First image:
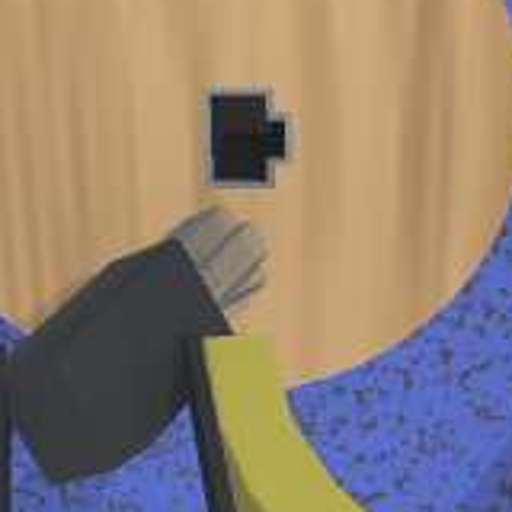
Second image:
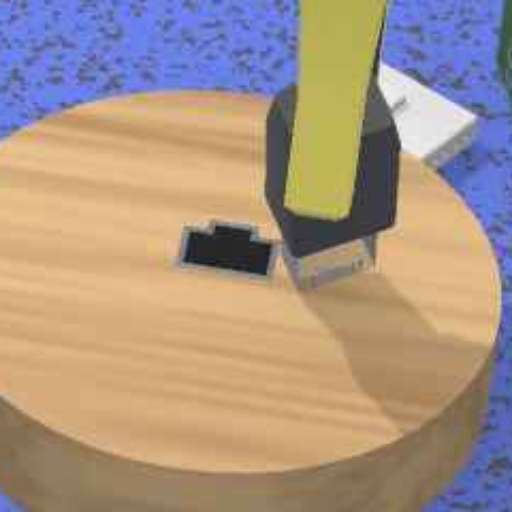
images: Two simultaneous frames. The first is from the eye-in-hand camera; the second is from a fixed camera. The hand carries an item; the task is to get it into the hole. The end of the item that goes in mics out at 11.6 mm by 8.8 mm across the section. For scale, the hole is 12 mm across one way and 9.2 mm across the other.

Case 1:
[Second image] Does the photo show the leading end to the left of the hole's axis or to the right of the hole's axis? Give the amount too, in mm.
Right, 14 mm
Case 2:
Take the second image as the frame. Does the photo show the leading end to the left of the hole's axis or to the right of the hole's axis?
Right
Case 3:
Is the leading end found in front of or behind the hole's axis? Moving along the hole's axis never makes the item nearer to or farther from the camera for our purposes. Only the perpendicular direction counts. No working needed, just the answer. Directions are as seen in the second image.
In front
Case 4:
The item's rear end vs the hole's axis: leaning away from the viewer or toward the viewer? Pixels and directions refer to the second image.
Toward
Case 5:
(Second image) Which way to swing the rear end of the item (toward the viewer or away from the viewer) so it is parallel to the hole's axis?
Away
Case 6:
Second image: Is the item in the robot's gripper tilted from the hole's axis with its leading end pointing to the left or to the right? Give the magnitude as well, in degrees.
Right, 2°
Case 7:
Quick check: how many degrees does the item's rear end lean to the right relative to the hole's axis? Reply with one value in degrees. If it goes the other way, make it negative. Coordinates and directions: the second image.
-2
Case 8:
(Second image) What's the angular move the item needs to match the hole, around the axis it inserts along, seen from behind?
30 degrees clockwise
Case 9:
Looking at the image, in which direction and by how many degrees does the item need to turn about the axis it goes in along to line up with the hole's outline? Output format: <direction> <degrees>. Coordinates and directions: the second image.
clockwise 30
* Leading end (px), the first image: (227, 248)
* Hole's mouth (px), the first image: (239, 138)
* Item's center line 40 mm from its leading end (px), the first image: (67, 410)
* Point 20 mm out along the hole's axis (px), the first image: (226, 211)
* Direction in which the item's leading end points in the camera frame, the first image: [0.44, -0.25, 0.86]
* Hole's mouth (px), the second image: (227, 253)
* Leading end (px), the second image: (327, 261)
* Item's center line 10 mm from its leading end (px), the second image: (329, 227)
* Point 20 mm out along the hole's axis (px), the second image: (237, 146)
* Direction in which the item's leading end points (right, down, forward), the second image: [0.12, 0.53, 0.84]
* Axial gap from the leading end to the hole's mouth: 3 mm
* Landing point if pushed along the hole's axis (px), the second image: (326, 276)
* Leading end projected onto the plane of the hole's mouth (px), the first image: (229, 238)
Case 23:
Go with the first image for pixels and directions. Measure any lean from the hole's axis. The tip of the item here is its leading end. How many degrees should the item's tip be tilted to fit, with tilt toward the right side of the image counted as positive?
-20°
